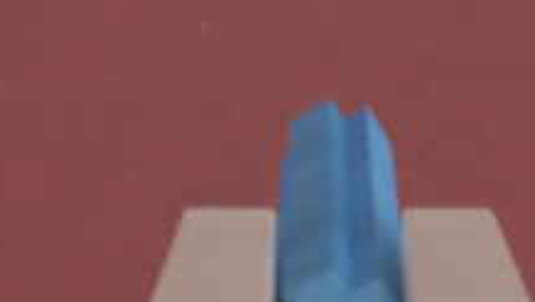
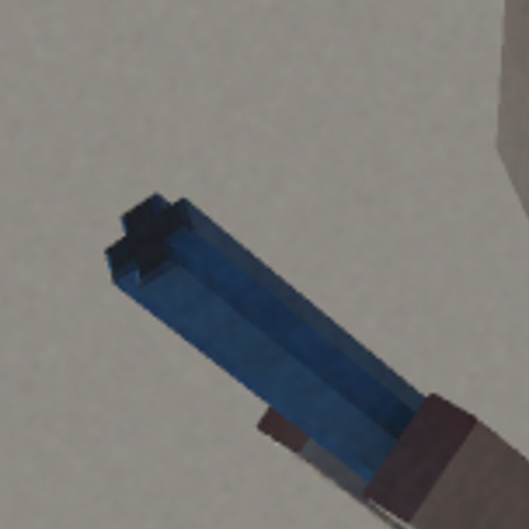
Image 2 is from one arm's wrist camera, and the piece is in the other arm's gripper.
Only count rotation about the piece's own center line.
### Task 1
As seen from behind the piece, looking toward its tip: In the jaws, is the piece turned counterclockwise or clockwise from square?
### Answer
Counterclockwise
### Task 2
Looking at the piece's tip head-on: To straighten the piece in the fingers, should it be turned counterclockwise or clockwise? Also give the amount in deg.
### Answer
31 deg counterclockwise
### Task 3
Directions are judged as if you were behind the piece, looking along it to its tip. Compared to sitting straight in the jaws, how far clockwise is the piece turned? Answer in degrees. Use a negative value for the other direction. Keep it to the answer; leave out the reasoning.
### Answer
-31
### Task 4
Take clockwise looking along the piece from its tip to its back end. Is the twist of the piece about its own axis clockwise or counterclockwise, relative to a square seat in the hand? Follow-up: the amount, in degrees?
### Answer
31 deg clockwise
